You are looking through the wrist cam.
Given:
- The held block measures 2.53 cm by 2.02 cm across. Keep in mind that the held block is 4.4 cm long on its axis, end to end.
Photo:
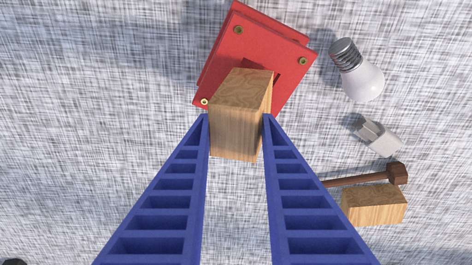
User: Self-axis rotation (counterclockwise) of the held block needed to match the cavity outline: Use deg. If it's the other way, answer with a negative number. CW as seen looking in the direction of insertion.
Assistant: -26
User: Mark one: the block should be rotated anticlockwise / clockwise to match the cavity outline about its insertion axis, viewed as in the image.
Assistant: clockwise
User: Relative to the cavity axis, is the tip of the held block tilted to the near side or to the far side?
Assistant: Far side
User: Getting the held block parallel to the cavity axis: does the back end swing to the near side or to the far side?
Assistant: Far side
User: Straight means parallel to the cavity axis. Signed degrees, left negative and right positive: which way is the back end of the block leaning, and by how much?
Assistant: -13°
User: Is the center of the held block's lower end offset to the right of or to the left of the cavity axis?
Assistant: Right
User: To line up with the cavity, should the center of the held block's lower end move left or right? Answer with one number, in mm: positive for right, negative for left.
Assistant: -1.0
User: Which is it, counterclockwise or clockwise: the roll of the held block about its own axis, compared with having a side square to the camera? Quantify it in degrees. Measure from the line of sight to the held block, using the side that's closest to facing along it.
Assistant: Counterclockwise, 21°
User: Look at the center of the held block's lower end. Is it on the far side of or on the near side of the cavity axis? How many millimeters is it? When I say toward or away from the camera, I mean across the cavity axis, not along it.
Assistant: Far side, 0.6 mm
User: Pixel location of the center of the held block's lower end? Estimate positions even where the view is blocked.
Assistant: [252, 91]
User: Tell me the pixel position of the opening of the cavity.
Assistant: [250, 86]
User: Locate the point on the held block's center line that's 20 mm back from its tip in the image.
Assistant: [244, 108]
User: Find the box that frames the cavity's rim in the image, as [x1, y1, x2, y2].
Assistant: [221, 57, 281, 113]
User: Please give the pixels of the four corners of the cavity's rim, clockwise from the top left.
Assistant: [243, 57], [281, 74], [256, 113], [221, 98]
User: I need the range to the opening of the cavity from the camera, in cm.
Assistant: 16.1 cm
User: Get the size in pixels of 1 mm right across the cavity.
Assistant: 1.9
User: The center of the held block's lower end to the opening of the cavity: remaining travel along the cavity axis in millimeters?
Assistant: 4.2 mm
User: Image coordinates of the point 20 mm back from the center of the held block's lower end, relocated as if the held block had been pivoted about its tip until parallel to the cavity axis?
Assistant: [254, 112]
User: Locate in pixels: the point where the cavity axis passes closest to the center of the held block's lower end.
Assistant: [250, 90]
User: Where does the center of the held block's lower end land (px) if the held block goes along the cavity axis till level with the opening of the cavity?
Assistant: [252, 87]
